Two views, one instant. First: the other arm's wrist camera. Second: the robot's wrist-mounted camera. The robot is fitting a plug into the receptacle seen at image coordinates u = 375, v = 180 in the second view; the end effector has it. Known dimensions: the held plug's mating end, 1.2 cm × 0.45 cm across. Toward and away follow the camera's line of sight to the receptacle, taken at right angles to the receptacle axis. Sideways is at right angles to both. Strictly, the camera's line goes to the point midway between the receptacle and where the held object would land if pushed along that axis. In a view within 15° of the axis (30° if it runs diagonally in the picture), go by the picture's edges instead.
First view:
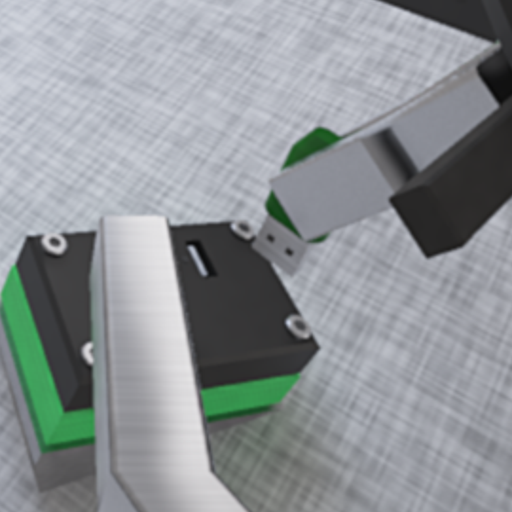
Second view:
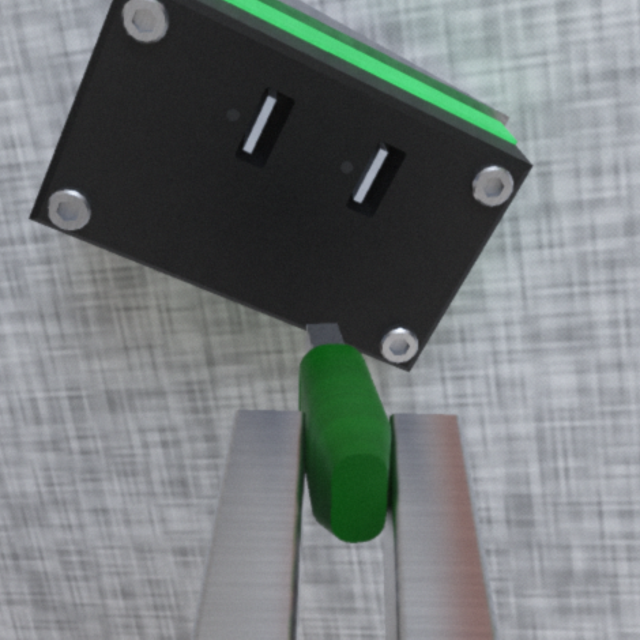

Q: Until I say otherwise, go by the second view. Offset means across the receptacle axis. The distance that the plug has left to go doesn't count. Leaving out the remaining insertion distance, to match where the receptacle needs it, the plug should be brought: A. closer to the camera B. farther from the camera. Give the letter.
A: A

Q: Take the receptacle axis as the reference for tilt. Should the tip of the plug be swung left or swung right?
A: It should be swung right.

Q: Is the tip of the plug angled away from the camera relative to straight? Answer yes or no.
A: yes

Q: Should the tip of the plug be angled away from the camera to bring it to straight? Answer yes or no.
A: no

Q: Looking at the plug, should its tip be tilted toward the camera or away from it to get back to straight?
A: toward

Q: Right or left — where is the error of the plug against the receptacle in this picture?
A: Left

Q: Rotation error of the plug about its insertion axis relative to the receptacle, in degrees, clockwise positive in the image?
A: -24.7
